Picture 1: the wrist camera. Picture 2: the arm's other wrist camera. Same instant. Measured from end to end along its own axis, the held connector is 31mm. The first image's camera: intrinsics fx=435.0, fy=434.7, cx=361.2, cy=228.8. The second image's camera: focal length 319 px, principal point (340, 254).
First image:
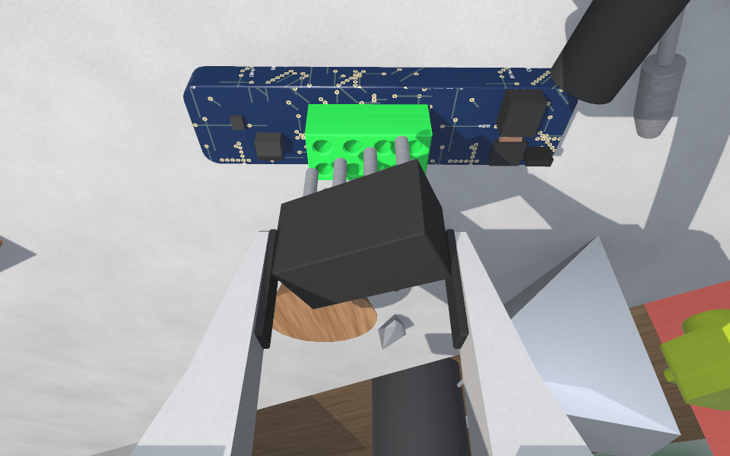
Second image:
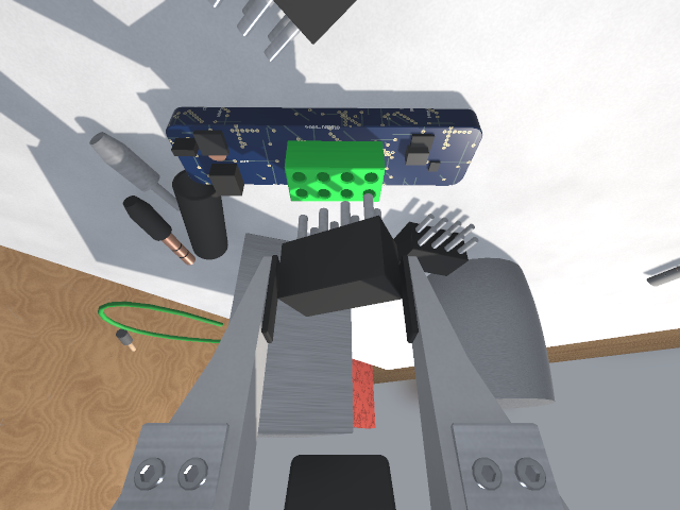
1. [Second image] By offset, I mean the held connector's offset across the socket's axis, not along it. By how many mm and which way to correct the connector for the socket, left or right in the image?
1.6 mm left
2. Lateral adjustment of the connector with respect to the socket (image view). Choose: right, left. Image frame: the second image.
Left
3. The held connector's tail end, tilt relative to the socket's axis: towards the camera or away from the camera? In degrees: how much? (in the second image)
towards, 0.9°
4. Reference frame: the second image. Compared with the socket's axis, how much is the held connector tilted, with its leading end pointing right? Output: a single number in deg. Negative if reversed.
-0.4
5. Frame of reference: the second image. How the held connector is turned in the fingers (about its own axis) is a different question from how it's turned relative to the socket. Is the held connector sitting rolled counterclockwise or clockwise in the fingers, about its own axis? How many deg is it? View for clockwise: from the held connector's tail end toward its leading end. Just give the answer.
counterclockwise, 25.5°
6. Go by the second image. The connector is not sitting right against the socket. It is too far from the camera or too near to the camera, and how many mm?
Too far from the camera, by 4.7 mm.
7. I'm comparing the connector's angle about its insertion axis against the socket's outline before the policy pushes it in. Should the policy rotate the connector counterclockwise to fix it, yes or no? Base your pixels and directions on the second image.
No.
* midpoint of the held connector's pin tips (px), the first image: (362, 168)
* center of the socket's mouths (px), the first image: (368, 159)
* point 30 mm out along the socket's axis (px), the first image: (369, 249)
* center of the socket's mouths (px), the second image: (334, 186)
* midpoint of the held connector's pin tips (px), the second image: (339, 214)
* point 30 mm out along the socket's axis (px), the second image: (334, 262)
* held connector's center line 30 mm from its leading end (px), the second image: (340, 294)
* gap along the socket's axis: 8.4 mm
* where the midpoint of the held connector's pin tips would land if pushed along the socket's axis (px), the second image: (339, 195)
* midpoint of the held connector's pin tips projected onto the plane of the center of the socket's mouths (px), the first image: (362, 145)
